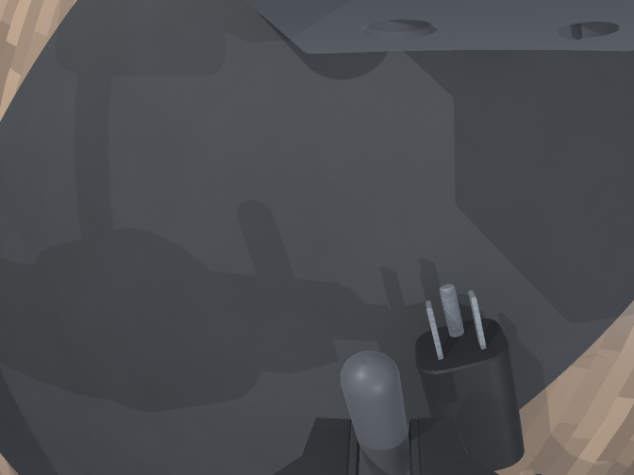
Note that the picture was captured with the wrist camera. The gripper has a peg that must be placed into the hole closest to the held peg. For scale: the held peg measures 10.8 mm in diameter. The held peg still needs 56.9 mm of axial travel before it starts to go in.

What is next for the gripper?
Swing the peg's back end 5.8° left and 19.1° to the near side, pivoting on its tip. Shift the peg 6 mm right and 2 mm to the far side. Then guide it straight in.
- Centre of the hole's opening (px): [399, 29]
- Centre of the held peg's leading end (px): [366, 360]
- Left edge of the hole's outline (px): [367, 30]
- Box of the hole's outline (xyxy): [367, 21, 432, 37]
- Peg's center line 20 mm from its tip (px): [379, 419]
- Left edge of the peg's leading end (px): [360, 360]
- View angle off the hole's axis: 75.6°
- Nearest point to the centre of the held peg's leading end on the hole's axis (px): [402, 353]
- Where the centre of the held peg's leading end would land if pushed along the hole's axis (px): [360, 27]
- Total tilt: 19.9°
